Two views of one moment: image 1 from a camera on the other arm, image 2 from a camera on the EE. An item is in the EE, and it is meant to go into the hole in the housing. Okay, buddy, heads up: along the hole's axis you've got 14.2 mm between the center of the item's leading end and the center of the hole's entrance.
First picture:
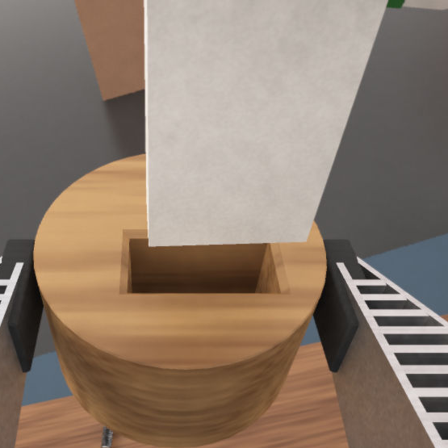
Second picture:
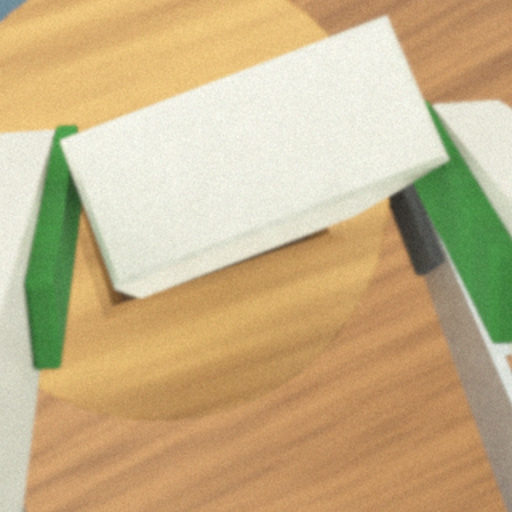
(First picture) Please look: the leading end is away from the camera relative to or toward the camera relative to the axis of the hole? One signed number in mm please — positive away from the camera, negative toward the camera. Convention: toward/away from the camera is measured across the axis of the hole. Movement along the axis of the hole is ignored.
-0.8
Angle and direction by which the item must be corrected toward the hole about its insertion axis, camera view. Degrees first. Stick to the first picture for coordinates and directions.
2° clockwise
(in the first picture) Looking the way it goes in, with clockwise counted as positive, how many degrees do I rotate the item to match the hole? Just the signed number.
+2
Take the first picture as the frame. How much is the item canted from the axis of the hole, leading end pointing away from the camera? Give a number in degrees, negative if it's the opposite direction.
0
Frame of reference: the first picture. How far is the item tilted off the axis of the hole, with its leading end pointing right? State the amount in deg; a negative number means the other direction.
0
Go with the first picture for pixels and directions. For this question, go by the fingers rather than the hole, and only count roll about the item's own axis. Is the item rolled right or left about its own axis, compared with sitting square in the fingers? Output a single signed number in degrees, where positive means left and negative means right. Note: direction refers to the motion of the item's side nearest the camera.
-17
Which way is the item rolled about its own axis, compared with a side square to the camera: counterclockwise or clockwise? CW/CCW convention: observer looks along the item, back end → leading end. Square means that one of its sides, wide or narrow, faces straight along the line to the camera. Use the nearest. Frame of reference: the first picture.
Counterclockwise
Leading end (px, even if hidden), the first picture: (222, 221)
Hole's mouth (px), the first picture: (202, 260)
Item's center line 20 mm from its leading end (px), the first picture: (234, 144)
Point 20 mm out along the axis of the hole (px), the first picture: (209, 196)
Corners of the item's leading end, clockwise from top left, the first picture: (149, 202), (287, 198), (301, 241), (151, 246)
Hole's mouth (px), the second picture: (203, 215)
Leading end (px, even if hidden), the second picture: (229, 209)
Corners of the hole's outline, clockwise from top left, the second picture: (77, 198), (292, 126), (331, 232), (112, 306)
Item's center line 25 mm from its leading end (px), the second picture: (235, 193)
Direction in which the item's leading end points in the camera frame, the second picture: [0.06, 0.19, 0.98]
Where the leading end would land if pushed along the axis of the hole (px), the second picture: (226, 217)
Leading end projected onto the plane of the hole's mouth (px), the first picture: (216, 264)
